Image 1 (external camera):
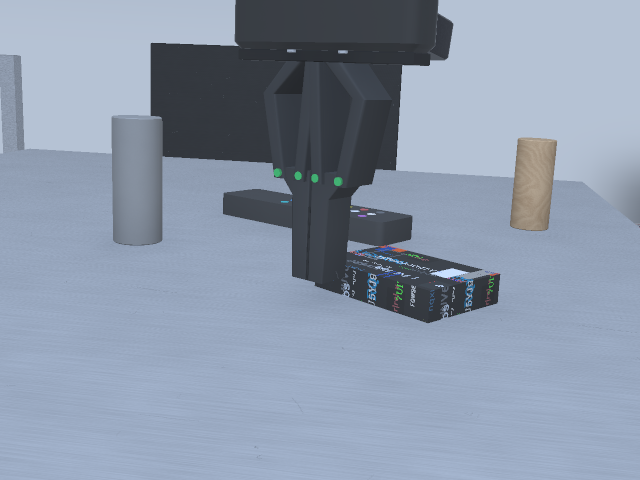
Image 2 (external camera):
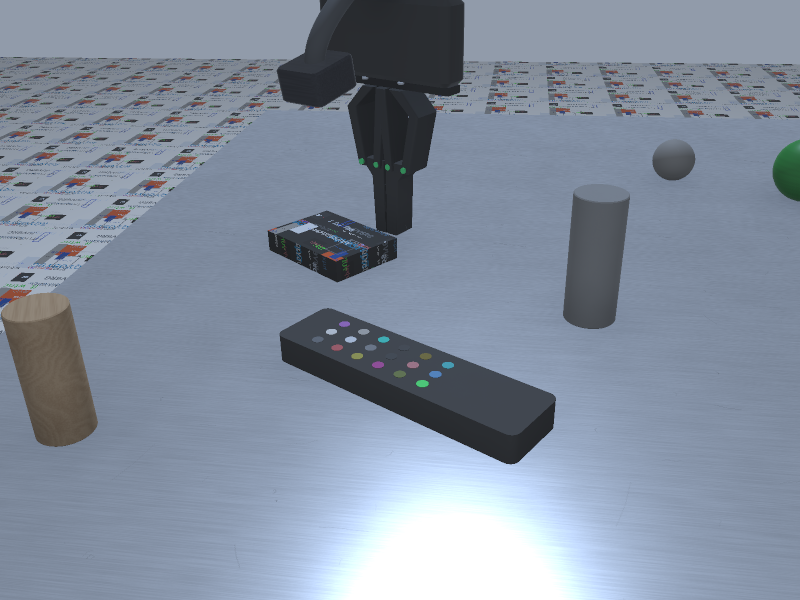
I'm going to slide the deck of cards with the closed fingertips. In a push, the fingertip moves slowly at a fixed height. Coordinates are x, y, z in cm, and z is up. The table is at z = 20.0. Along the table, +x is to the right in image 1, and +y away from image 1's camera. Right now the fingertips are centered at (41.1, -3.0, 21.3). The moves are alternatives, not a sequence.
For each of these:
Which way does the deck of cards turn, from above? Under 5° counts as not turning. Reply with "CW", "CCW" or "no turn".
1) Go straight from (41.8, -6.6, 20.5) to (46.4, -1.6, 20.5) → CCW
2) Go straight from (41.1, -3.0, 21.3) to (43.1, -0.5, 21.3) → CW
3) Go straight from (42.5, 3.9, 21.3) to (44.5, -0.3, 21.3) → CCW
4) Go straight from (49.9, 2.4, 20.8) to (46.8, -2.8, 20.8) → CW
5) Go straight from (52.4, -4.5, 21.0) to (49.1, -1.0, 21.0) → CCW
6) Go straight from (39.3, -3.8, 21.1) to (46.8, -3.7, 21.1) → CCW
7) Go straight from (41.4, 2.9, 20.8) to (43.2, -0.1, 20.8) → CCW
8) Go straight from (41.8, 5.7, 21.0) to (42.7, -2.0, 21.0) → CCW
